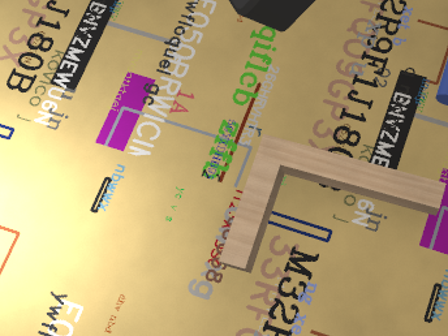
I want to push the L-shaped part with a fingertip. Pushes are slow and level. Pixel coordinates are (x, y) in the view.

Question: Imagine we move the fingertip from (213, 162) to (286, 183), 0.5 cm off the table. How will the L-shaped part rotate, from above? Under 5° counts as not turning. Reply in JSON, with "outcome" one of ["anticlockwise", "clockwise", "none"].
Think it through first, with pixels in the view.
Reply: In the view, it goes mostly right.
The center of mass is at (315, 189).
The push's line passes through the center of mass.
Pushing right, through the center of mass, slides it with almost no turn.
Answer: {"outcome": "none"}
